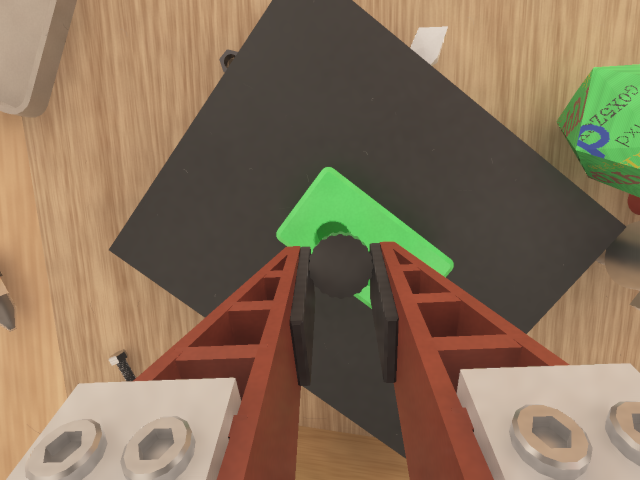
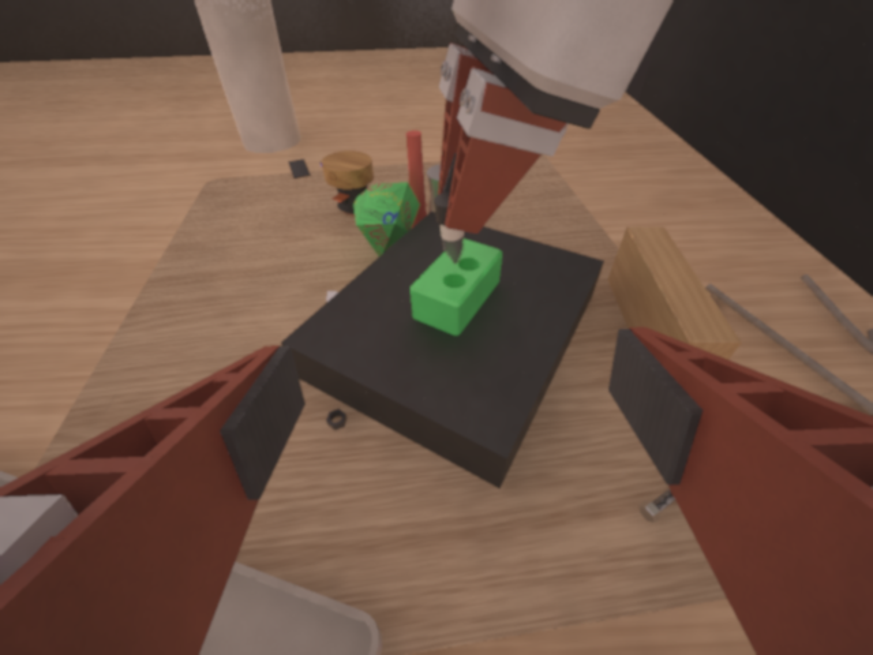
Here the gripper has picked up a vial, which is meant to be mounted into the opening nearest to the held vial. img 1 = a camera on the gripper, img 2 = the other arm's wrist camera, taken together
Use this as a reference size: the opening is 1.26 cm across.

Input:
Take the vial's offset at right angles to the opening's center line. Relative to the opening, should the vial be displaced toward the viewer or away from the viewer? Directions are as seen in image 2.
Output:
Toward the viewer
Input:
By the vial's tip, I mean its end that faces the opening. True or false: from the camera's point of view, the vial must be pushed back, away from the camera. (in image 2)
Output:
False
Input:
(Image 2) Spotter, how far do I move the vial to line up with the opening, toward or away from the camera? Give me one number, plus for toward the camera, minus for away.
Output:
+3.1 mm
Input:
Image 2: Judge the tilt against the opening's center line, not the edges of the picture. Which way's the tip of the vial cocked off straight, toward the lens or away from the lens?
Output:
Away
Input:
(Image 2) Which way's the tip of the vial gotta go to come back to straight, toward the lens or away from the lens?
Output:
Toward
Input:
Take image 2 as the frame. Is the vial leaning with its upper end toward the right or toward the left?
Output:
Its upper end is leaning toward the left.
